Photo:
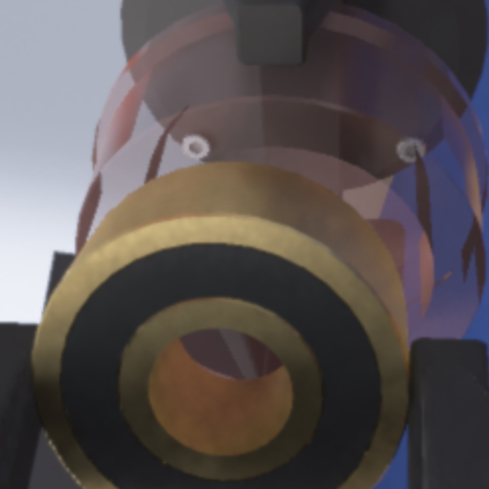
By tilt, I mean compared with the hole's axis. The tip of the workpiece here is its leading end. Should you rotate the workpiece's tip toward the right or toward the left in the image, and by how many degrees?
Toward the left, 2°

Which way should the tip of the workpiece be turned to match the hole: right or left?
Left

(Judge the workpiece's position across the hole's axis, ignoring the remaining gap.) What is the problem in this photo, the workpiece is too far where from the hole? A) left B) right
A

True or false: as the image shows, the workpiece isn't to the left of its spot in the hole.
False

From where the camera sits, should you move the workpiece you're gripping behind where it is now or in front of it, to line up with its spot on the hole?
Behind

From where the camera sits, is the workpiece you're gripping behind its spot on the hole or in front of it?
In front

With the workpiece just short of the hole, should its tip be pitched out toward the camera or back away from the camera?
Out toward the camera

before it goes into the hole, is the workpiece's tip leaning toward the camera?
no
